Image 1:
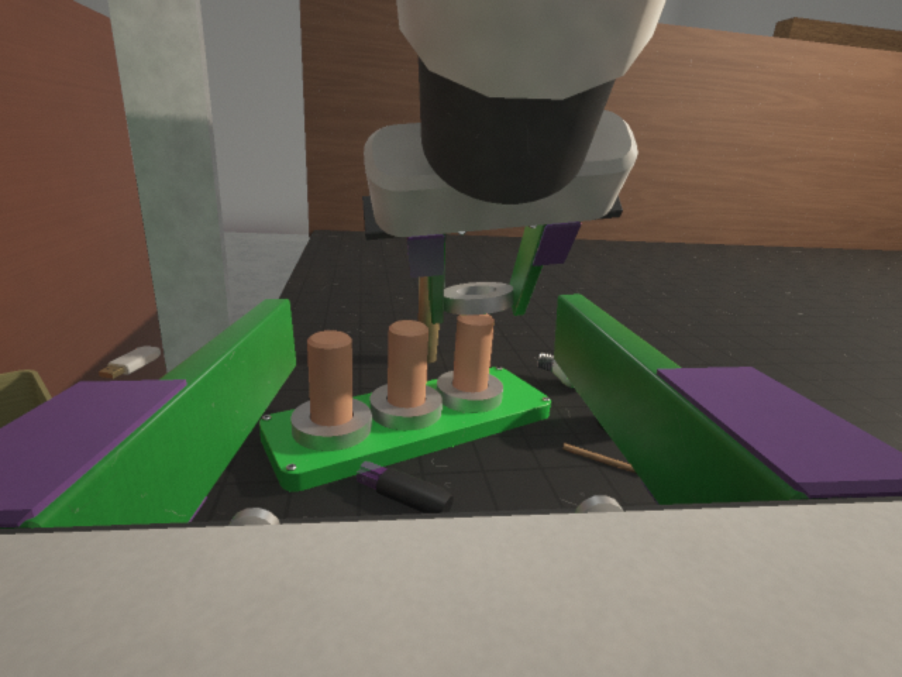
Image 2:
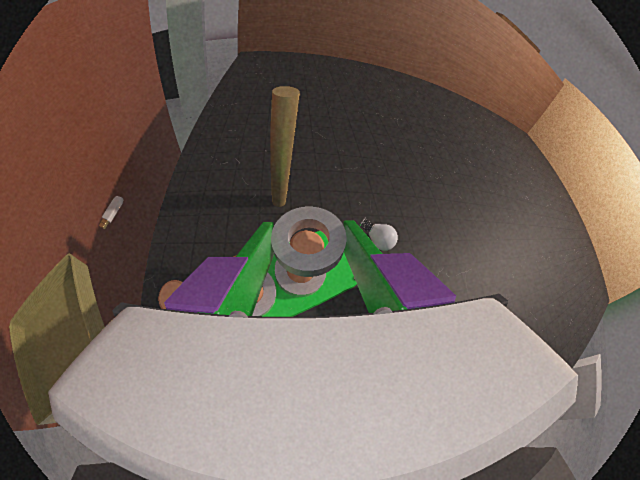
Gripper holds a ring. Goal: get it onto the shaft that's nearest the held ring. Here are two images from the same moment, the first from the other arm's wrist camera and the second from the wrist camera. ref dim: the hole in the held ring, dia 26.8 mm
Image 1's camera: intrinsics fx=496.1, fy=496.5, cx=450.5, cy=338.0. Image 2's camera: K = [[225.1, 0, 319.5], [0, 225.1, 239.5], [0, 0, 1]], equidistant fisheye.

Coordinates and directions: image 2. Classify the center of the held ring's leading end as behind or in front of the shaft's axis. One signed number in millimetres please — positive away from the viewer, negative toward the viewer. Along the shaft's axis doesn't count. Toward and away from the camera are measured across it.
-4

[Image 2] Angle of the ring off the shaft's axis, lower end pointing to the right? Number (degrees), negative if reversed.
8.4

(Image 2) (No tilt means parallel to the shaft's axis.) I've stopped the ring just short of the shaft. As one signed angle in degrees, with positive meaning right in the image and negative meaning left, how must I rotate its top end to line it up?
8.4°

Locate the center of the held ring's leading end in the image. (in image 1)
(477, 305)

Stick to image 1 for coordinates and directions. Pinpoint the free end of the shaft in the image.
(475, 316)

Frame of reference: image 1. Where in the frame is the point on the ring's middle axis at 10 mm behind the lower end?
(476, 290)

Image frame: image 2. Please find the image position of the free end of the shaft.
(307, 244)

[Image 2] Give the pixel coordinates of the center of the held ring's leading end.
(308, 243)

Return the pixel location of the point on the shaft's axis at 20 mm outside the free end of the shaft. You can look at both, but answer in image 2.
(311, 230)

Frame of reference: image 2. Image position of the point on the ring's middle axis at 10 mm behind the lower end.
(308, 236)

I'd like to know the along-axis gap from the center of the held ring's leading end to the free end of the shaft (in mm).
9 mm

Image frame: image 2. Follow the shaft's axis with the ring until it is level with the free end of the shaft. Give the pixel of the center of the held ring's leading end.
(307, 249)

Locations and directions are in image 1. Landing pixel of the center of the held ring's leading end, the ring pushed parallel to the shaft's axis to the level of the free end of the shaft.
(476, 318)
